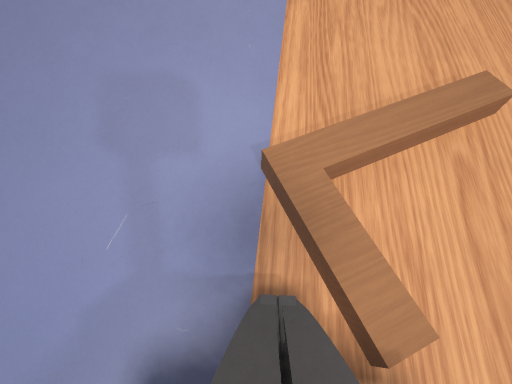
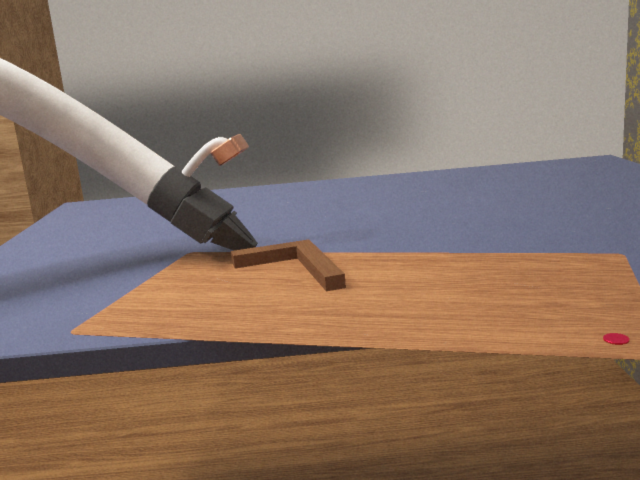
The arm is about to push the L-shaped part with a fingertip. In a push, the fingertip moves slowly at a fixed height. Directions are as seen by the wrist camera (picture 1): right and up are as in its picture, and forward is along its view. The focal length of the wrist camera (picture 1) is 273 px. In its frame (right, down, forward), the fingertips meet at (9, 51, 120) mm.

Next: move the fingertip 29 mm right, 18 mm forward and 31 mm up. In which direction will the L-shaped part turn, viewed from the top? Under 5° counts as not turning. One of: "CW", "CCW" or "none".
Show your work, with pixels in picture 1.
The push goes from (276, 309) to (330, 232).
In picture 1, it goes mostly up.
The center of mass is at (378, 165).
The push's line passes through the center of mass.
Pushing up, through the center of mass, slides it with almost no turn.
Answer: none

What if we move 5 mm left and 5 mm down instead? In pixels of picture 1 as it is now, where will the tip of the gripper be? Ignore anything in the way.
(264, 319)

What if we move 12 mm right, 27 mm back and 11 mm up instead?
(316, 311)
